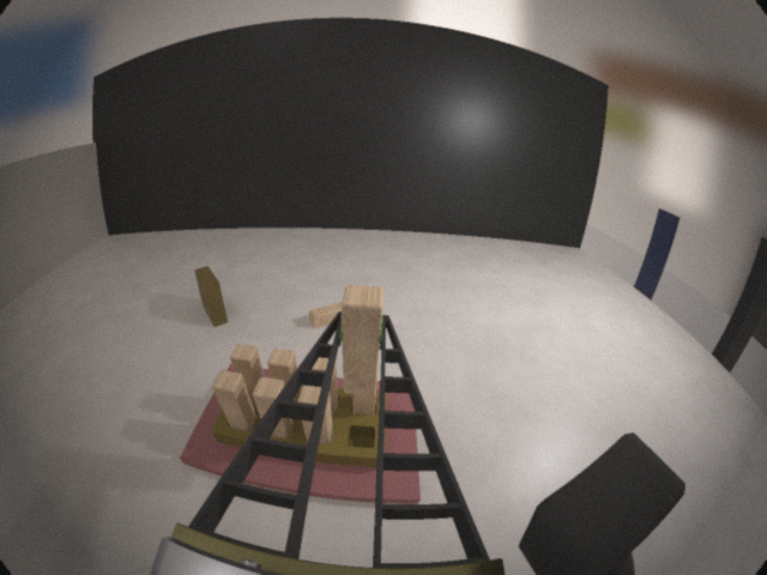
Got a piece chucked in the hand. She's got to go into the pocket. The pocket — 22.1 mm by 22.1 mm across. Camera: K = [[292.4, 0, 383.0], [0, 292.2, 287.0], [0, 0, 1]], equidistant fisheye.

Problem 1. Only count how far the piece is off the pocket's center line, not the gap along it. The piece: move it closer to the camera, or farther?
Farther
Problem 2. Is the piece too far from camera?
No
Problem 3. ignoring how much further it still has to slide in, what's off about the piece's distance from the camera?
it's too close
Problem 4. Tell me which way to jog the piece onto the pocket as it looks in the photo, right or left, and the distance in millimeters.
Right, 2 millimeters
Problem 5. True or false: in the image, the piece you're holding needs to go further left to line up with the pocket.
False
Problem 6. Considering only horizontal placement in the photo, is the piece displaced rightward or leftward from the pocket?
It's displaced leftward.
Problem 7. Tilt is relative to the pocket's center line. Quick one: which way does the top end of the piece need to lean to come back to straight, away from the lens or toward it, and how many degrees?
Away from the lens, 2.9°
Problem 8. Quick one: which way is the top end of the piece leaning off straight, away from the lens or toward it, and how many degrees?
Toward the lens, 2.9°
